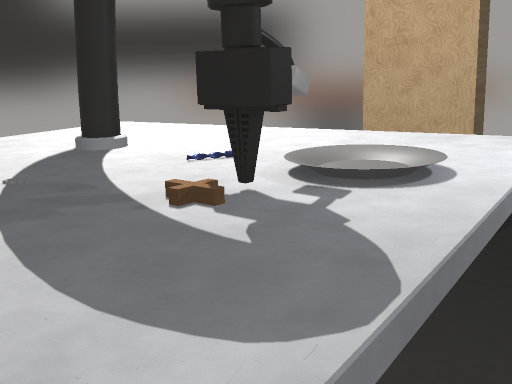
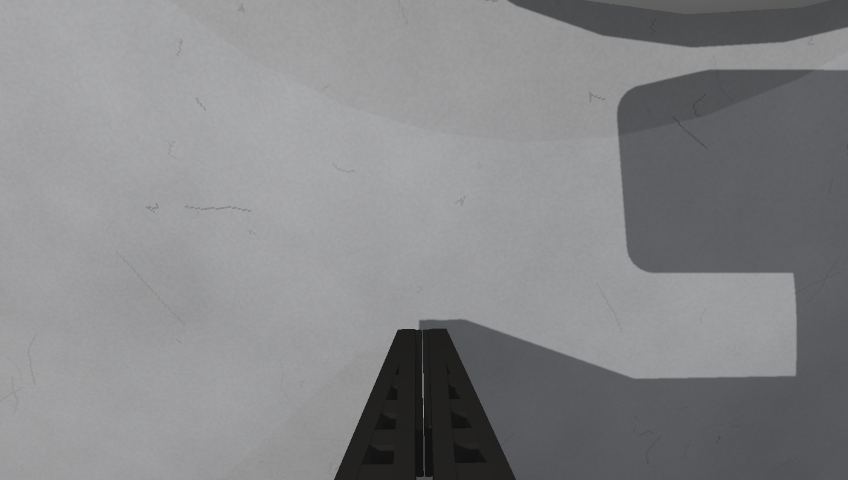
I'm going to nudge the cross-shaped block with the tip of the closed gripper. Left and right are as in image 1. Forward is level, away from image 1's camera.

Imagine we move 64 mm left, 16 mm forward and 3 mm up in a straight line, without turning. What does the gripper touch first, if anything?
Nothing
